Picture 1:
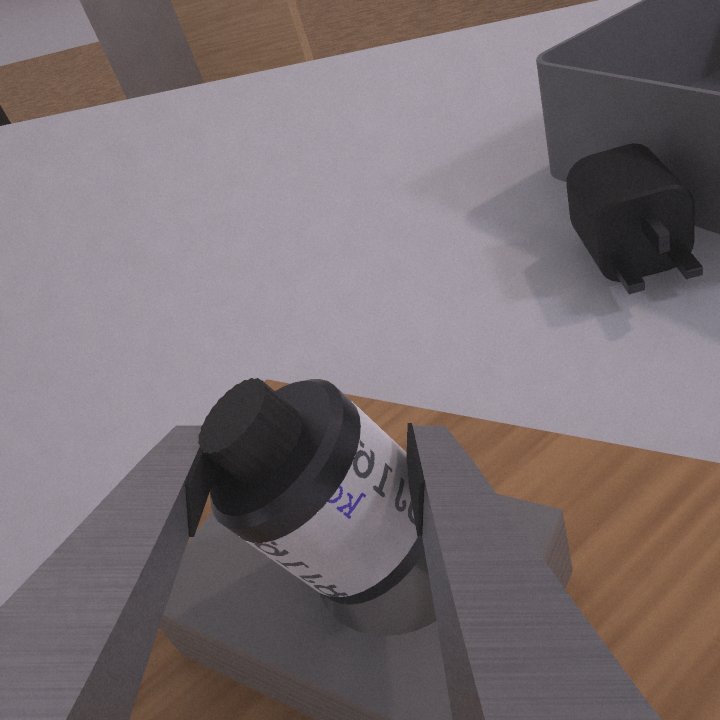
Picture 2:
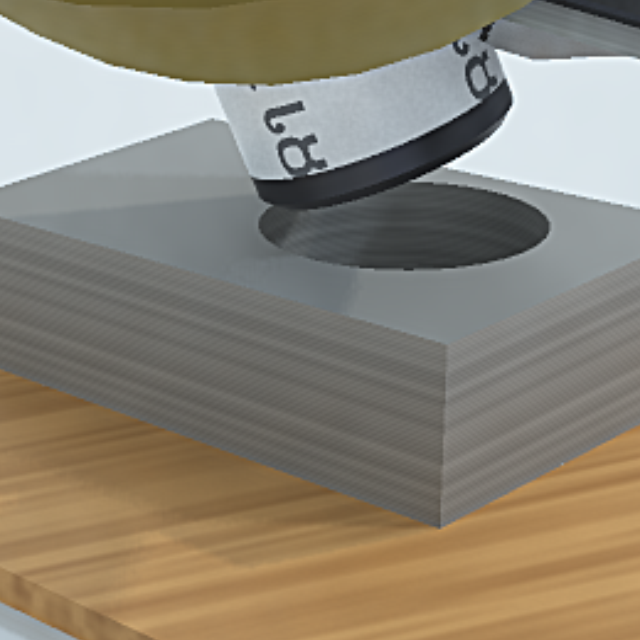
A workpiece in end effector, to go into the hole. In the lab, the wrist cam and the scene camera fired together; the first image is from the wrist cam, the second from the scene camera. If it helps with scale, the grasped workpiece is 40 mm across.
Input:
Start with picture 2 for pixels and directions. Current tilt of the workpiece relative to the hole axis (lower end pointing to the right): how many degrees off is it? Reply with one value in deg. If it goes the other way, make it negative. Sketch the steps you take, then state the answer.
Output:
Lower end at [388, 157]
10 mm back along its center line: [364, 98]
If it were straight, that would be at [389, 94]
The difference has a component of 25.2 px to the left
At about 6.83 px/mm, that's 25.2 / 6.83 = 3.7 mm
Its top leans asin(3.7 / 10) = 22° that way, so its lower end points to the right
Answer: 22
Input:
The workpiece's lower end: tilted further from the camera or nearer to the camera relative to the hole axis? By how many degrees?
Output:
nearer, 1°
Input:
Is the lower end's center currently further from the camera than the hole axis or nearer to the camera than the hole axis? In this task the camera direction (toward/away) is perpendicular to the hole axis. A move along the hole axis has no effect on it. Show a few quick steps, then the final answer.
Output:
Picture 2: lower end at [388, 157], hole at [401, 223]
Picture 1: lower end at [376, 532], hole at [395, 558]
Let g be the gap along the axis, d the offset away from picture 2's camera, and s the offset to the right in picture 2
s ≈ -2.3 mm
In picture 2 it looks 10.0 mm out along the axis: 0.95 g + 0.31 d = 10.0
In picture 1 it looks 7.8 mm out along the axis: 0.61 g + 0.78 d - 0.13 s = 7.8
Solving: g = 9.9 mm, d = 1.9 mm
Answer: further
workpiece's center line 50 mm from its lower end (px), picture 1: [240, 422]
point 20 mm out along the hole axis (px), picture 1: [375, 510]
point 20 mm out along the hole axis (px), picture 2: [405, 96]
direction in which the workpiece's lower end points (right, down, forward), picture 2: [0.42, 0.88, 0.22]
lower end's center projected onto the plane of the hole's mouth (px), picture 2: [386, 219]
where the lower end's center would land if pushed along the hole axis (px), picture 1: [386, 555]
